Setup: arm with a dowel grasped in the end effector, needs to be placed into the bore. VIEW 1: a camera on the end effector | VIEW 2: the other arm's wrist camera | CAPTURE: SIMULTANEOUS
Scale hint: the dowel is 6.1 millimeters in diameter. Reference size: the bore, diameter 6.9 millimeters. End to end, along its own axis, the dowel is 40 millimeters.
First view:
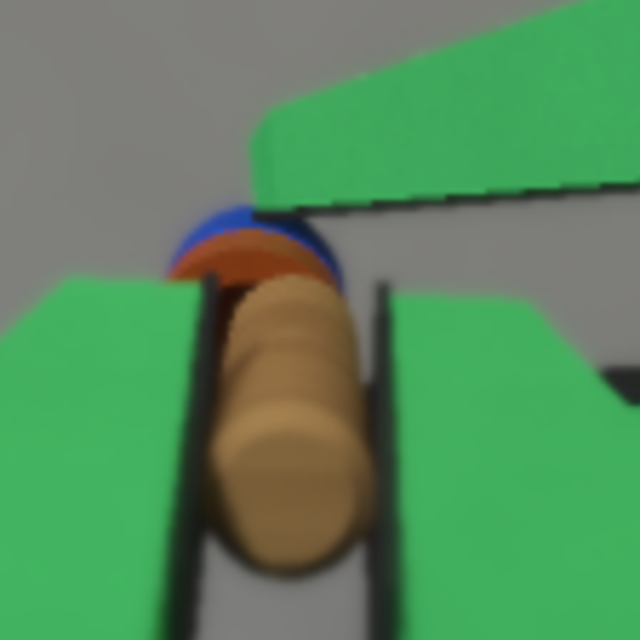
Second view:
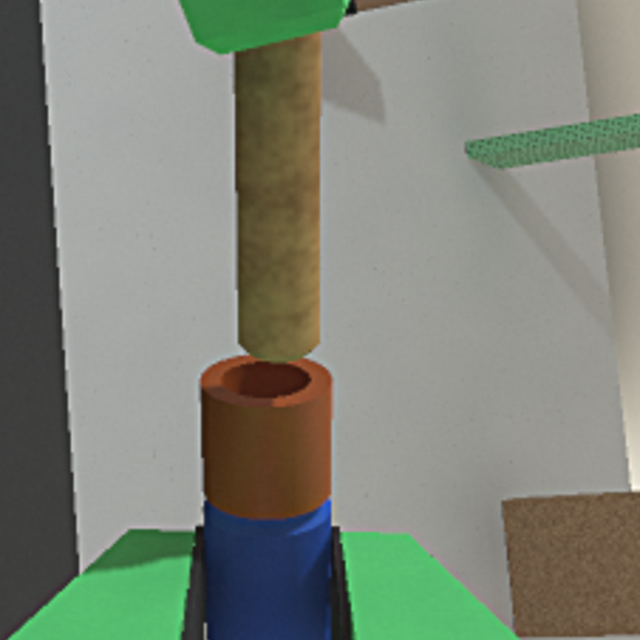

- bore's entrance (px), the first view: (247, 354)
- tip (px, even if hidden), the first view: (294, 338)
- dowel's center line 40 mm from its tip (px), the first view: (287, 494)
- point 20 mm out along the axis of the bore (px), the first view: (237, 421)
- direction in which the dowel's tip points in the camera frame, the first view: [0.04, 0.07, 1.00]
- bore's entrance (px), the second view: (266, 379)
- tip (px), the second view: (278, 350)
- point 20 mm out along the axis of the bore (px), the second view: (263, 125)
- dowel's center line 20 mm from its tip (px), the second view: (277, 86)
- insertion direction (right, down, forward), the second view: [0.02, 0.95, 0.32]
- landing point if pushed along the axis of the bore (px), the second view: (279, 392)
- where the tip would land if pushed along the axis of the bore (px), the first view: (294, 328)
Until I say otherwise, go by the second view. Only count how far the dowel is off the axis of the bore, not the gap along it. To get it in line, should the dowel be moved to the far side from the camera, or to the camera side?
To the far side from the camera, 2 mm.
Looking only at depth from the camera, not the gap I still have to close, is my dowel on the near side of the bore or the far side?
It's on the near side.
